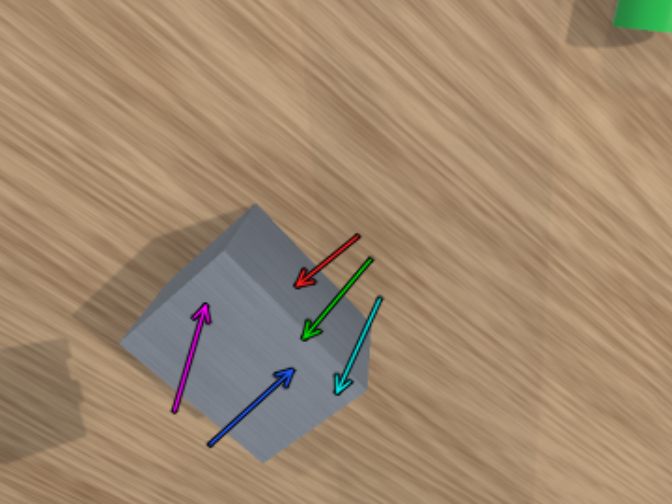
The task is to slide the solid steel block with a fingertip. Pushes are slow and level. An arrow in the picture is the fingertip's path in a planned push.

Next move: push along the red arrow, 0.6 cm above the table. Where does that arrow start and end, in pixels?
From (357, 236) to (297, 285)

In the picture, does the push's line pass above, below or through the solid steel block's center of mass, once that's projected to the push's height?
Through it

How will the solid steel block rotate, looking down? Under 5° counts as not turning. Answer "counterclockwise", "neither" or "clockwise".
neither
